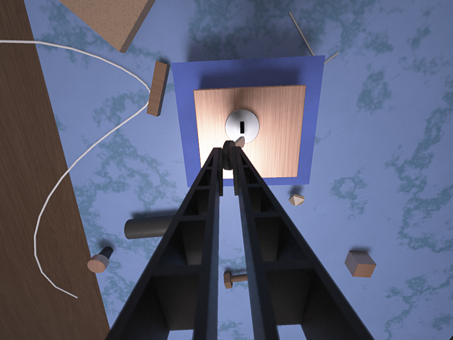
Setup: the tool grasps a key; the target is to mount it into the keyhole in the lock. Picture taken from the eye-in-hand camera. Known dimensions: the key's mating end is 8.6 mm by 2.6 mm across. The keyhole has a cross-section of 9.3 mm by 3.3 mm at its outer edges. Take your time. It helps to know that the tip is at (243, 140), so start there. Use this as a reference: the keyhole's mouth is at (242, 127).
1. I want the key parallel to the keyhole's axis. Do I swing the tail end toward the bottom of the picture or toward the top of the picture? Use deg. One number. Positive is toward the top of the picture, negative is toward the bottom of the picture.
1
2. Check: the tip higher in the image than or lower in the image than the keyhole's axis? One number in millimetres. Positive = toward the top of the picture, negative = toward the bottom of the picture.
-8.0
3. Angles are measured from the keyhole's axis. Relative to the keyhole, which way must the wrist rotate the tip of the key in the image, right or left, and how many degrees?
Left, 17 degrees
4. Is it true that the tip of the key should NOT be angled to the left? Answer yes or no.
no
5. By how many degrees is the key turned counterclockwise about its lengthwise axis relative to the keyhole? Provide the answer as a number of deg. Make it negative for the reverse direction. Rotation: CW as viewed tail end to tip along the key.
0
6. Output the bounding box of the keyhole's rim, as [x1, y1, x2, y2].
[239, 121, 244, 133]
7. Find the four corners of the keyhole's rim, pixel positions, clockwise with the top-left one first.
(239, 121), (244, 121), (244, 133), (240, 133)
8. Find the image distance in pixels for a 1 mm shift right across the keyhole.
1.3
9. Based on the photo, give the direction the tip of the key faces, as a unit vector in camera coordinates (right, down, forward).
[0.31, -0.39, 0.87]
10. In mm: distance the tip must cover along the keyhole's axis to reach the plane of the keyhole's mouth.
Can't tell exactly when looking along the axis: roughly 0 to 17 mm. A side view would settle it.
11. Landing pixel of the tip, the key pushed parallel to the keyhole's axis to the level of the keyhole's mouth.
(243, 137)
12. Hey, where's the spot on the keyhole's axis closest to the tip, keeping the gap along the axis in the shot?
(242, 130)
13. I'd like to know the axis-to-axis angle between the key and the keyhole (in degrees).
17 degrees
